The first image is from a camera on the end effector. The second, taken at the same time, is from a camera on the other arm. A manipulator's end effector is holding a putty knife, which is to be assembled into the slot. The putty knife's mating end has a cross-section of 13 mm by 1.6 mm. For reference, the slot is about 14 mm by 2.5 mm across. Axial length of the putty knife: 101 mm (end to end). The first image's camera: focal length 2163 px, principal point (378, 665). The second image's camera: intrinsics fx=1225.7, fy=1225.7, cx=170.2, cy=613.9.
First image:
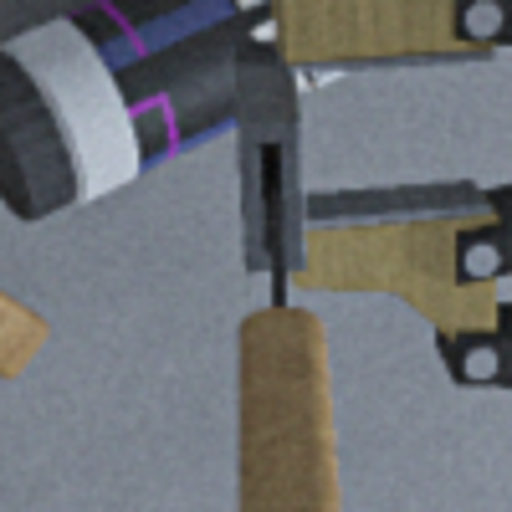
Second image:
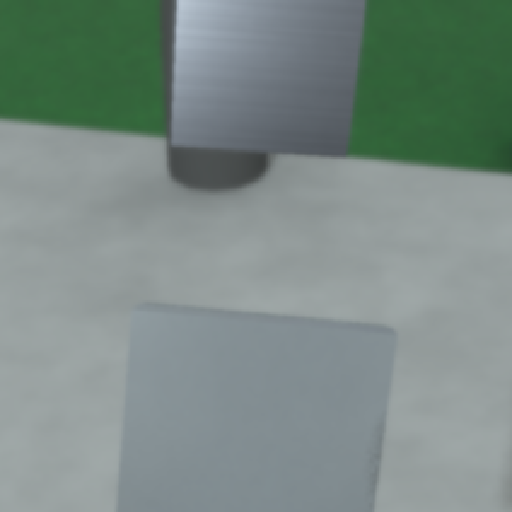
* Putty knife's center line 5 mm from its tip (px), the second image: (264, 77)
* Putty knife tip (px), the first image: (277, 244)
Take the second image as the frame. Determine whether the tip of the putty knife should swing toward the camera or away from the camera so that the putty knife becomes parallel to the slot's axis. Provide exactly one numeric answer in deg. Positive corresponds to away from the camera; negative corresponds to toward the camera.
0.3
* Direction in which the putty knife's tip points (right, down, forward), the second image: [-0.07, 0.96, 0.27]
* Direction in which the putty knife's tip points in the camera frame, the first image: [-0.06, -0.54, 0.84]
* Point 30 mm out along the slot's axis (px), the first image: (278, 290)
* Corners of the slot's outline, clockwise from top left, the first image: (259, 142), (280, 142), (285, 252), (264, 253)
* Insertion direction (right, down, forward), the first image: [-0.06, -0.52, 0.85]
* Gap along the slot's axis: 11.3 mm
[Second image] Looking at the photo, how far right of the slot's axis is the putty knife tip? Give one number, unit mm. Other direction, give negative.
-1.7
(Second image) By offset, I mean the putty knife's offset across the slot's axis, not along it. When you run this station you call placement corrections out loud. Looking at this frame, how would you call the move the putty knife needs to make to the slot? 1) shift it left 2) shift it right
2
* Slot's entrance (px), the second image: (264, 314)
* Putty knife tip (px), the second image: (258, 151)
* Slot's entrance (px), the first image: (272, 198)
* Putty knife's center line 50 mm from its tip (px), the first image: (285, 434)
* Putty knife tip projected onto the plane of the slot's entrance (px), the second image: (242, 312)
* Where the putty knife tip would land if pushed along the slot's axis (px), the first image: (275, 211)
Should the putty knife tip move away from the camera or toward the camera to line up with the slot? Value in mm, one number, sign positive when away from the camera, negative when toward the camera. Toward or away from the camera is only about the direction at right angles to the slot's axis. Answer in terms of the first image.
-1.7
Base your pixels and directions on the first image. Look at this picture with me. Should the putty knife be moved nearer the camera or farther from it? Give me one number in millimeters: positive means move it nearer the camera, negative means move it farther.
+1.7 mm
